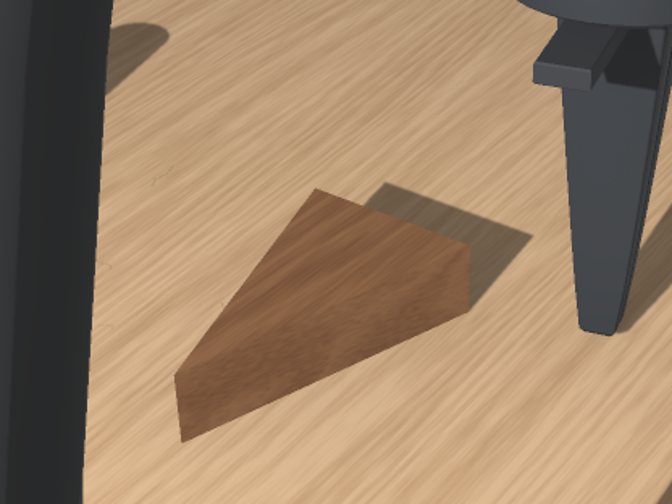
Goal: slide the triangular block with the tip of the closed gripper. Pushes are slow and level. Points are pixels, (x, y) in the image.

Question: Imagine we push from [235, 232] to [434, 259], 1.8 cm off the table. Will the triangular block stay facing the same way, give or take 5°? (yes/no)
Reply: no
